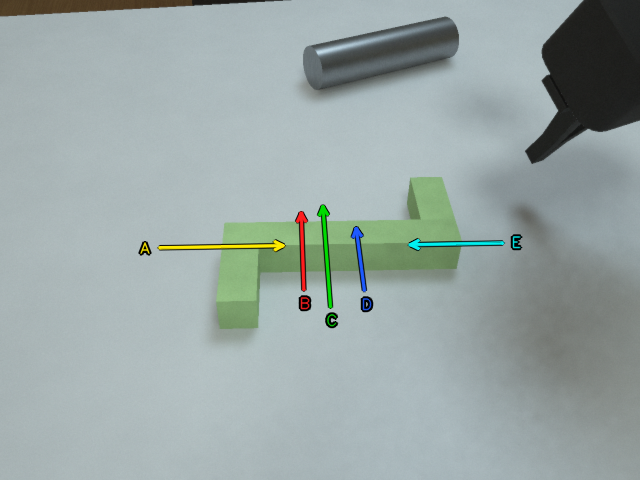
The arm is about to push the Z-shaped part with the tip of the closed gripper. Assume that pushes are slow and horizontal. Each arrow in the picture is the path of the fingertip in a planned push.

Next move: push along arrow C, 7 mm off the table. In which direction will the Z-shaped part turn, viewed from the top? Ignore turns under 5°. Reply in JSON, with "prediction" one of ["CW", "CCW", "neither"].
{"prediction": "CW"}
